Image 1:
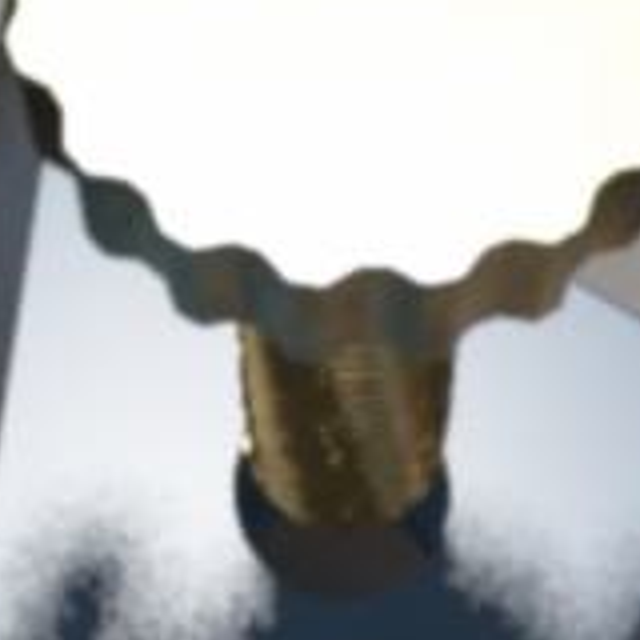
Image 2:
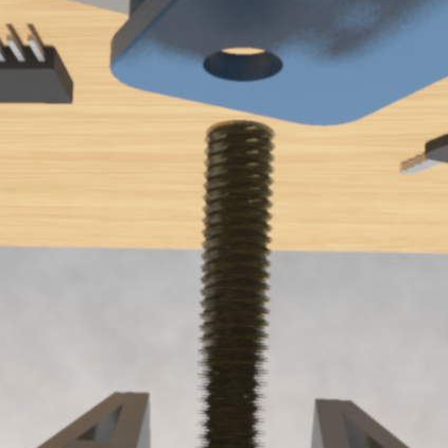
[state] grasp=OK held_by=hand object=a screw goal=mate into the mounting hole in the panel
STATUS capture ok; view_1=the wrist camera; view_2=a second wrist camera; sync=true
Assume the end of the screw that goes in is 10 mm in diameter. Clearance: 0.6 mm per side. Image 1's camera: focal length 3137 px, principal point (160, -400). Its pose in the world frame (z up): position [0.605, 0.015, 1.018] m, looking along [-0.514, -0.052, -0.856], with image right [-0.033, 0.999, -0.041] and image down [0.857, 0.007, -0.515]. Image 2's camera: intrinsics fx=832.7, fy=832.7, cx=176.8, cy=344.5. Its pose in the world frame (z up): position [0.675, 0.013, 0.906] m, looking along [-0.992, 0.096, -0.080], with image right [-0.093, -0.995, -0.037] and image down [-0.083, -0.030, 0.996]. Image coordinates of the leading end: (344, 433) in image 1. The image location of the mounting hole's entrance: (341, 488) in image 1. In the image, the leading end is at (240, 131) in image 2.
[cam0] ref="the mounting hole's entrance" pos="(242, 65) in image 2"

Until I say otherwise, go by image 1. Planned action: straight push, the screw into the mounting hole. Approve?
Yes. It's lined up and straight, so slide it straight in.
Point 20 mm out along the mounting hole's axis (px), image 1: (345, 368)
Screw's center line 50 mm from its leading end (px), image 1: (357, 20)
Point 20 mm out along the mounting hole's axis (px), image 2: (238, 206)
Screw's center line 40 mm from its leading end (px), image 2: (231, 419)
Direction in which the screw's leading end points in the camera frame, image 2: [0.04, -1.00, 0.08]
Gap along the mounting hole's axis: 9.4 mm
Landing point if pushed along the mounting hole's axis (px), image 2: (242, 66)
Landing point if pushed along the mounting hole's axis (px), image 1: (342, 486)
